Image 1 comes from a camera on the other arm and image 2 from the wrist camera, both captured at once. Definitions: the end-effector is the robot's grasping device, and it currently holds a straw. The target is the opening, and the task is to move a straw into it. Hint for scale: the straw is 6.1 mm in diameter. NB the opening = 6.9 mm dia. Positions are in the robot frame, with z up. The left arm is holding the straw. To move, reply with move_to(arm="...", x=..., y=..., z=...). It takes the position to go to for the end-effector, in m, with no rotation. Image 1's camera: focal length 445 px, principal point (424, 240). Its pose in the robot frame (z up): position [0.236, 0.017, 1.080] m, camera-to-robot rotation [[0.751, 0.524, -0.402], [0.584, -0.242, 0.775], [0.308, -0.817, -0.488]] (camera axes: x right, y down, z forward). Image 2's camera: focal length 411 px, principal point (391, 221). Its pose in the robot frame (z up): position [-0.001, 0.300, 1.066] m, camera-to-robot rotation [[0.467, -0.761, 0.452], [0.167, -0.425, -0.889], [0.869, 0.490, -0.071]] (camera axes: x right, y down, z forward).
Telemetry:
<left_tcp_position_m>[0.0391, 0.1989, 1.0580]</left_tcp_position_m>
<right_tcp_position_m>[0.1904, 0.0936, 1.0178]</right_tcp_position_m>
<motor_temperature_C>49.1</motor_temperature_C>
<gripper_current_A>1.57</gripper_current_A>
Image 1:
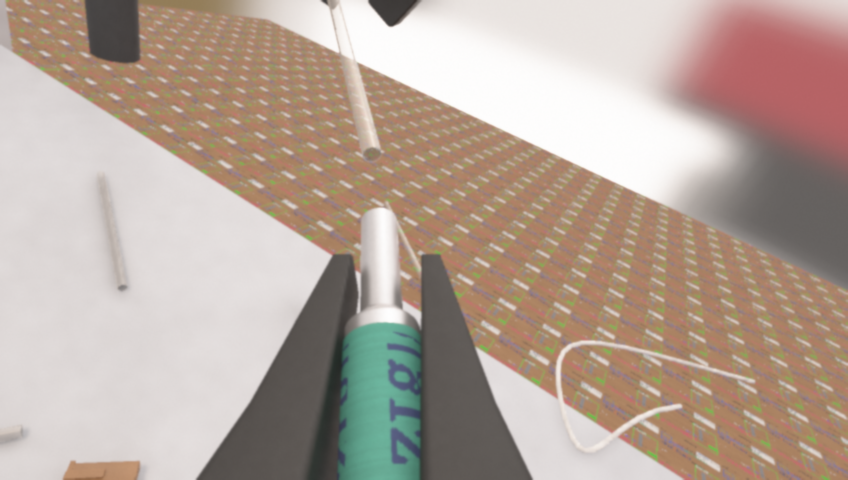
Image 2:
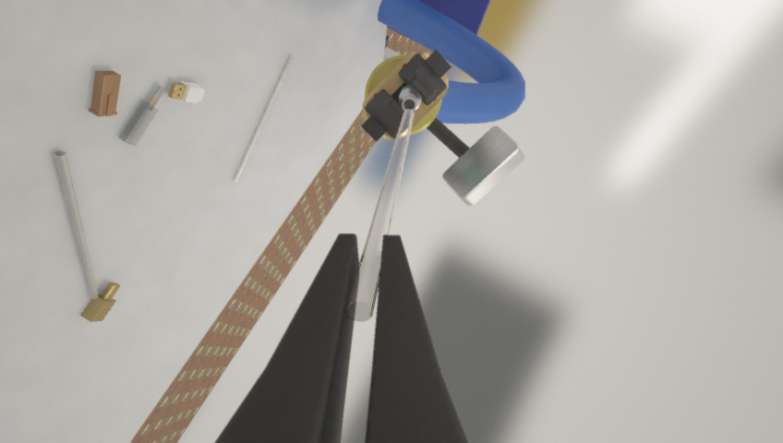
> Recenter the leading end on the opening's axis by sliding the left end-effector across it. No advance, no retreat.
move_to(arm="left", x=0.0403, y=0.2005, z=1.0570)
